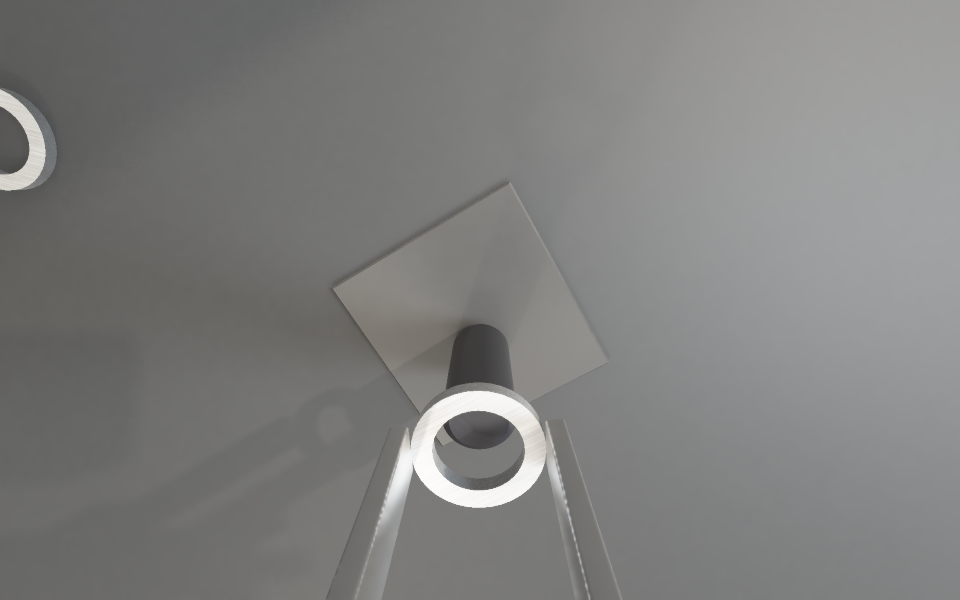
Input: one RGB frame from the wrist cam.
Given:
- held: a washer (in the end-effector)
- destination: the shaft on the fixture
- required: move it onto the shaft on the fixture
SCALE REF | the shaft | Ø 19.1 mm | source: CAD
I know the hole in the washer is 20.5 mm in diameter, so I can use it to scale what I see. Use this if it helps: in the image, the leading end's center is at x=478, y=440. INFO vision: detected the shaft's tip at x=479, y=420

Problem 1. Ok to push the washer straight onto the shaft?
Yes. It's lined up and straight, so slide it straight on.
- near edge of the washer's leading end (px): x=479, y=381
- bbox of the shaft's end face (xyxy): [448, 393, 509, 447]
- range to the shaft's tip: 11.7 cm
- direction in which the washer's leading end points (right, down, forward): [0.01, -0.29, 0.96]
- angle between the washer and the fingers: 2°

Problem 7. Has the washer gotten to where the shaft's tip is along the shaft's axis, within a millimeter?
no
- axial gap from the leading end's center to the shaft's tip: 8.6 mm
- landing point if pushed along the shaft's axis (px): x=479, y=420
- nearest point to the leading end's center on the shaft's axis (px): x=478, y=441
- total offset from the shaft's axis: 0.1 mm
